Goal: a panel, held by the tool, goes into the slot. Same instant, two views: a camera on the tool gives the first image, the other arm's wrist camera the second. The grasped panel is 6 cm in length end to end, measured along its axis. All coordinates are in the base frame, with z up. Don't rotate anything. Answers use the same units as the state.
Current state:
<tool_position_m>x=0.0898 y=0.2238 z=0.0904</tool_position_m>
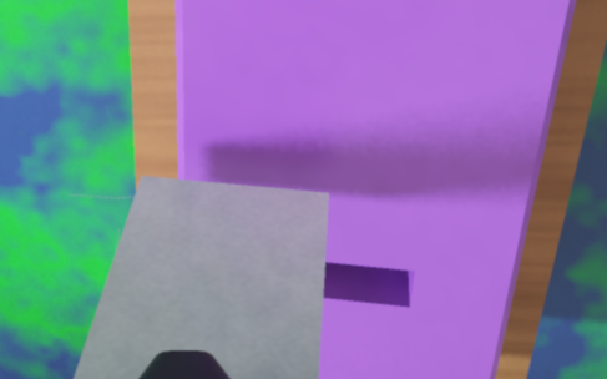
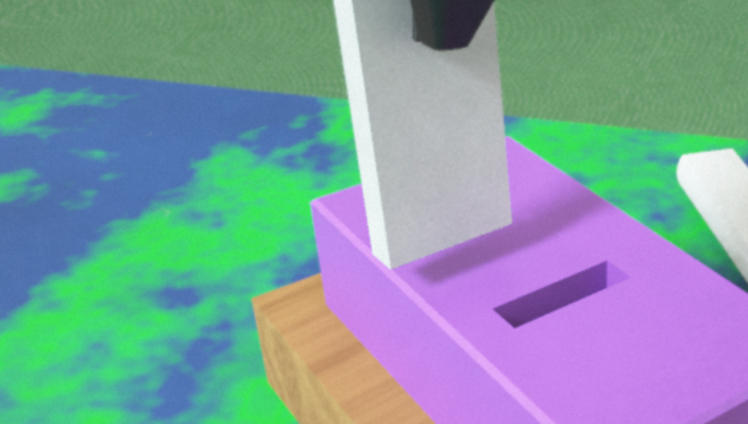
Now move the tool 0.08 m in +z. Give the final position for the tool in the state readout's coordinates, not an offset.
x=0.0898 y=0.2238 z=0.1704
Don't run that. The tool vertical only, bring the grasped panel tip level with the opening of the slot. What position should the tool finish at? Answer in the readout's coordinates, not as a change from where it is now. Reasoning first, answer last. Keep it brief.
Now at x=0.0898 y=0.2238 z=0.0904
Move by x=0.0000 y=0.0000 z=-0.0065
x: 0.0898 + 0.0000 = 0.0898
y: 0.2238 + 0.0000 = 0.2238
z: 0.0904 - 0.0065 = 0.0839
=> x=0.0898 y=0.2238 z=0.0839
